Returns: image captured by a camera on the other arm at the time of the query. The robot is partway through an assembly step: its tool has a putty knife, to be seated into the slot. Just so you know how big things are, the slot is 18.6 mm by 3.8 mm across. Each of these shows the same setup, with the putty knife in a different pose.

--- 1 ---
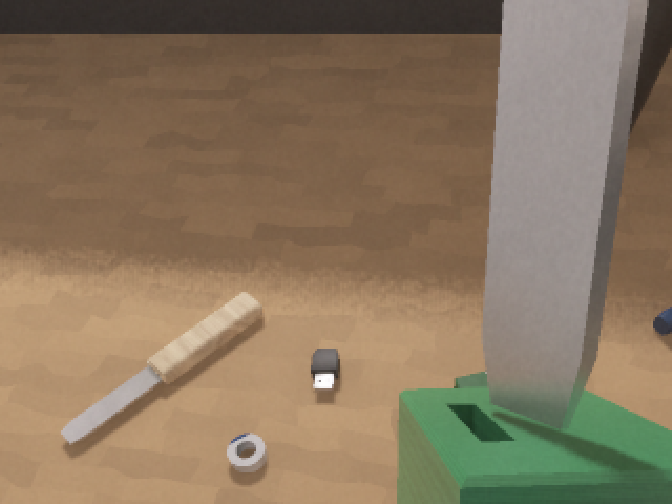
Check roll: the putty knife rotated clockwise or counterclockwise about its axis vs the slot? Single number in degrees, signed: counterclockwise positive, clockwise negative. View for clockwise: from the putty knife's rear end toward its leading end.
22

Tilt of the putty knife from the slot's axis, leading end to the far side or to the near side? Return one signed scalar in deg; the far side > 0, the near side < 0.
3

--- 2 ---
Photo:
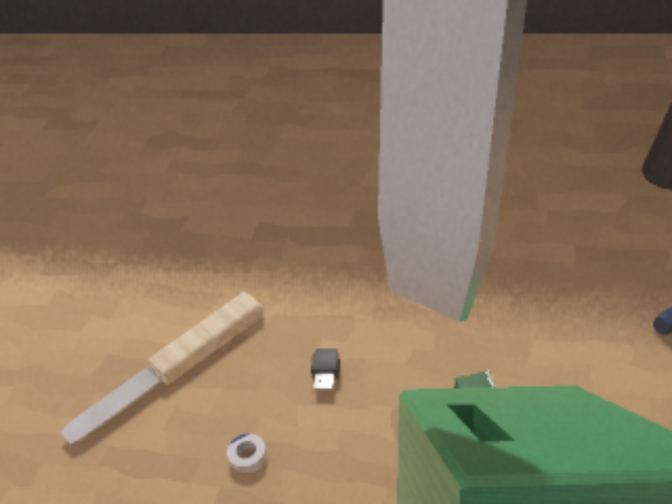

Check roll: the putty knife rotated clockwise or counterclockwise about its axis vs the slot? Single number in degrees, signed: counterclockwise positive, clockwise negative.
29

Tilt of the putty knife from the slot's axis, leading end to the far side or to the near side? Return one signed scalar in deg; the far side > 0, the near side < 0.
14

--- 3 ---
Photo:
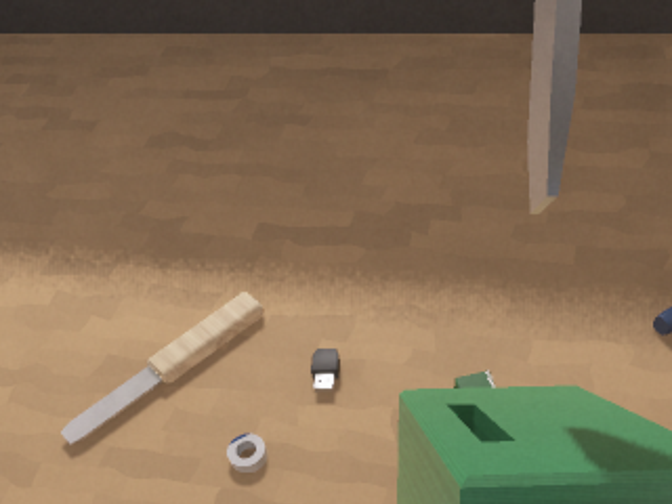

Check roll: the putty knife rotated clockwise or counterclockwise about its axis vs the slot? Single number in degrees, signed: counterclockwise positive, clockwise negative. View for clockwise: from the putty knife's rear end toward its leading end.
-12

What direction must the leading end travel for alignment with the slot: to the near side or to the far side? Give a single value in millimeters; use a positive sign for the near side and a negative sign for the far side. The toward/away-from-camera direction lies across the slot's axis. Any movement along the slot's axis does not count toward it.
1.4

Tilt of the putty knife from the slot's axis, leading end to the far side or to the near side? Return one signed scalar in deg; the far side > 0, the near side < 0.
-4

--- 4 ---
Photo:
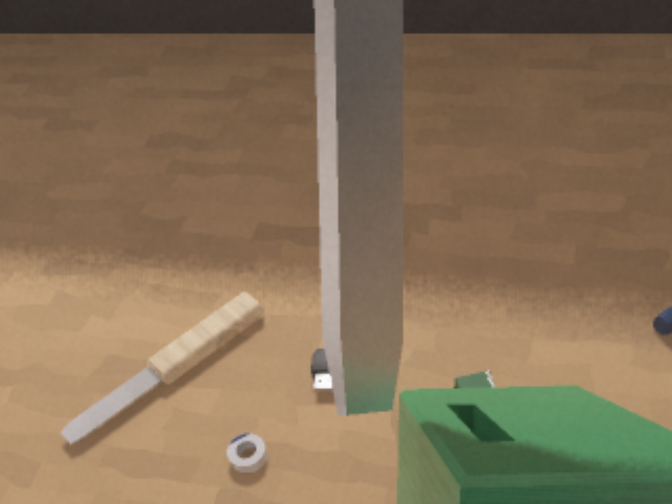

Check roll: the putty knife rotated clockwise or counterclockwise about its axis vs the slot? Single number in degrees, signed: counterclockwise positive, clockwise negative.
-30

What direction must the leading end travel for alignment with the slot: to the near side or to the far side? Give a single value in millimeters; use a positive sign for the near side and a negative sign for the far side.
-3.1

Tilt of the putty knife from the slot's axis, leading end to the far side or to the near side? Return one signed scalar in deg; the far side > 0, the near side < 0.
-11

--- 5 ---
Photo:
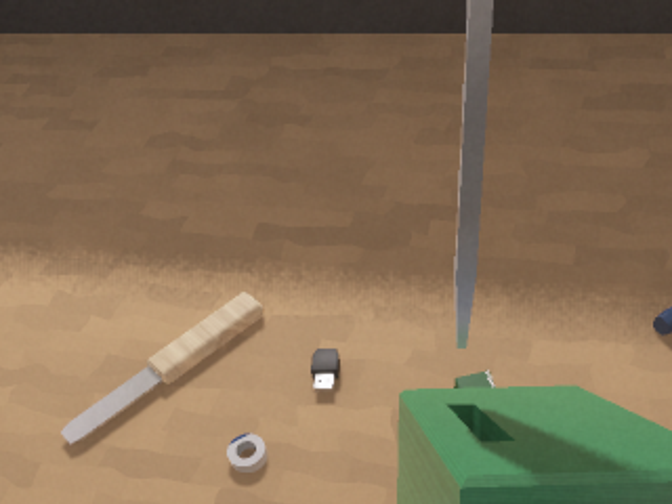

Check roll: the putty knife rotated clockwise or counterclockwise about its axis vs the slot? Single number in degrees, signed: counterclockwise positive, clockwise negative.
-12

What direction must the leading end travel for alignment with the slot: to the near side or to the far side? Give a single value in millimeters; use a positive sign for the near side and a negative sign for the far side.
3.9

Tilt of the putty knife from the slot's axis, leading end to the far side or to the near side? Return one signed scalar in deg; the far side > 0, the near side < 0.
0

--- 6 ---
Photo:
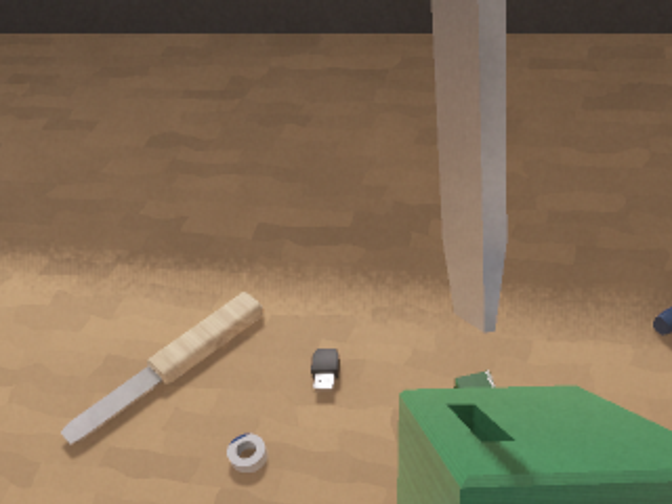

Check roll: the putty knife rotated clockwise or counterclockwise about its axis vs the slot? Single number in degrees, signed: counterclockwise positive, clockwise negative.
1

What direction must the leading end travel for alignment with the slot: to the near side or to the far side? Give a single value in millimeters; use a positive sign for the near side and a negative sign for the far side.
-5.3

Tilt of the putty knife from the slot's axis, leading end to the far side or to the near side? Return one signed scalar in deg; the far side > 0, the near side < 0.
5

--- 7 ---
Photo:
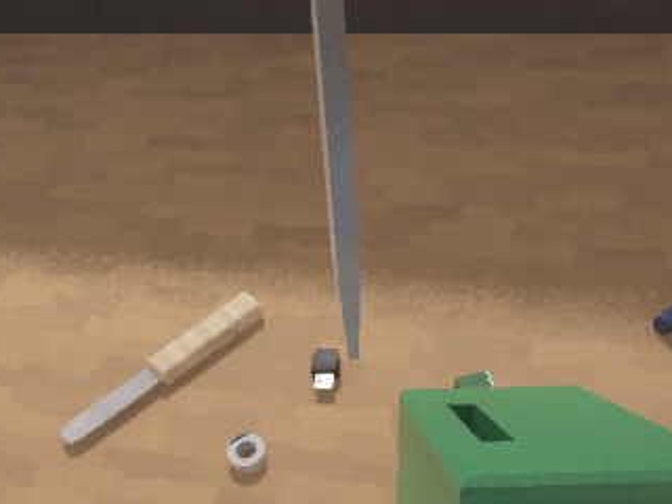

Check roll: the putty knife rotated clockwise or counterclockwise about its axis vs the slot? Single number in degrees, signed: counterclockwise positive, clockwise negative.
0

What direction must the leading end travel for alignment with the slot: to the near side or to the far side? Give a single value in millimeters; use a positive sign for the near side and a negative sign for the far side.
-2.4

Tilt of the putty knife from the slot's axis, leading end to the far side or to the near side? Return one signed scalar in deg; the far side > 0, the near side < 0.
12

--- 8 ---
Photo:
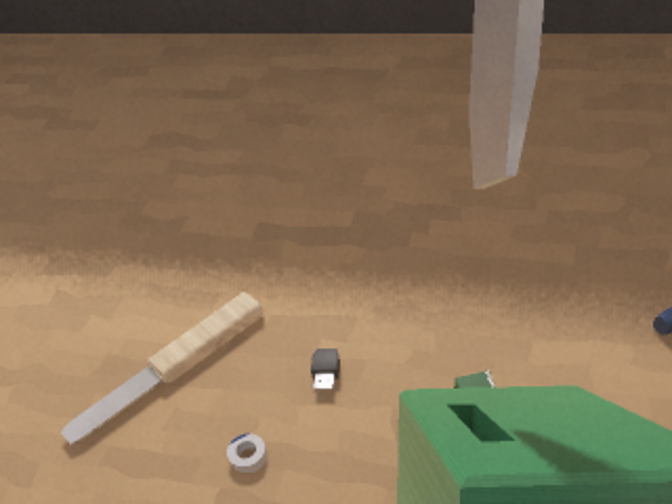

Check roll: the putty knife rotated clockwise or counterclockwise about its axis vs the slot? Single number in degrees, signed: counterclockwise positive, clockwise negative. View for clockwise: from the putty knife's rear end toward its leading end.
0

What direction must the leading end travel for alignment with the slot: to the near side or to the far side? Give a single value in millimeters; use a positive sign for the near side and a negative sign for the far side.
0.0

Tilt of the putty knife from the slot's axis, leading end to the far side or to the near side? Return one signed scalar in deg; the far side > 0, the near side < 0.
0
